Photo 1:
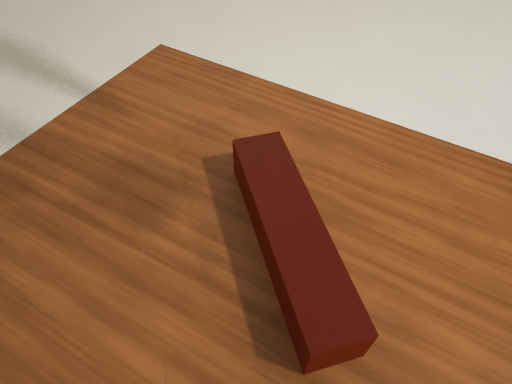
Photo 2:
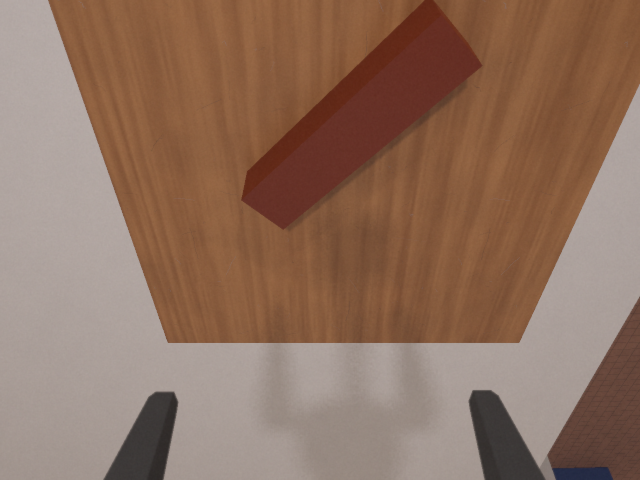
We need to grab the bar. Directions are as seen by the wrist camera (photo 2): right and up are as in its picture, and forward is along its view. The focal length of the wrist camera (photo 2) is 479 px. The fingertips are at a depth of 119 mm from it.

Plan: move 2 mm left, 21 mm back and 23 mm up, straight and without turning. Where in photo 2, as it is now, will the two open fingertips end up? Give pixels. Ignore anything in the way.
(134, 315) and (491, 314)

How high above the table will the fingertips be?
182 mm

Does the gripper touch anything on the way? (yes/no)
no

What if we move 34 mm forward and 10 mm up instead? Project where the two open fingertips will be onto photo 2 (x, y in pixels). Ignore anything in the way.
(208, 329) and (437, 328)

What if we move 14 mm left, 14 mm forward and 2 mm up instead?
(139, 371) and (402, 370)

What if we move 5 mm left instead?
(154, 396) and (448, 395)
